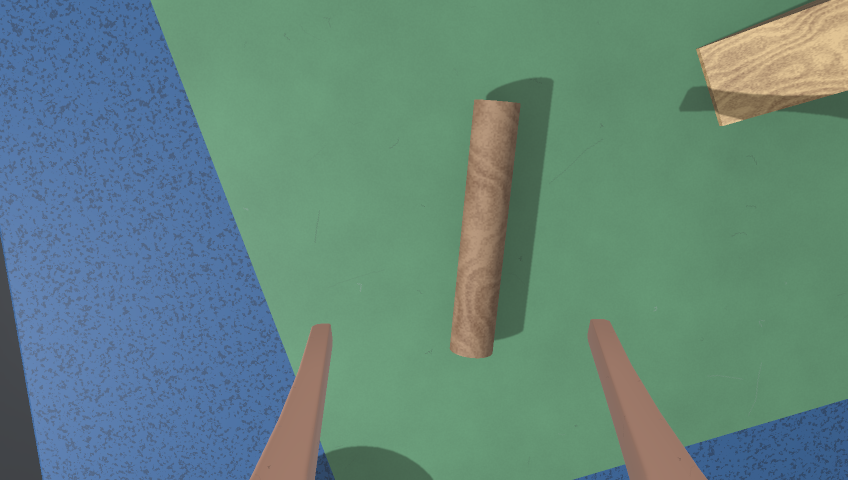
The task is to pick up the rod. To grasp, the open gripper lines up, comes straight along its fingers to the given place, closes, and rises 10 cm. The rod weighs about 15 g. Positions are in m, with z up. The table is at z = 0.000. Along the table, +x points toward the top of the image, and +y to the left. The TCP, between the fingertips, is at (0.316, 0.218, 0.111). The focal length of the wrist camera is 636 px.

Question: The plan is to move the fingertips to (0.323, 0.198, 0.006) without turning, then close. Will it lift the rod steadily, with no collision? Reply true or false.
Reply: true

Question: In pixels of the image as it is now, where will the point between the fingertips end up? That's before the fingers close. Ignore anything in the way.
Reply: (491, 227)

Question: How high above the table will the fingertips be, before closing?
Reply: 0.006 m

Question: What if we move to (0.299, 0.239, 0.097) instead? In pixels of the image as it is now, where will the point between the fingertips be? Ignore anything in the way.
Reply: (379, 373)

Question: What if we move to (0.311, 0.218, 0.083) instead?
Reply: (453, 311)
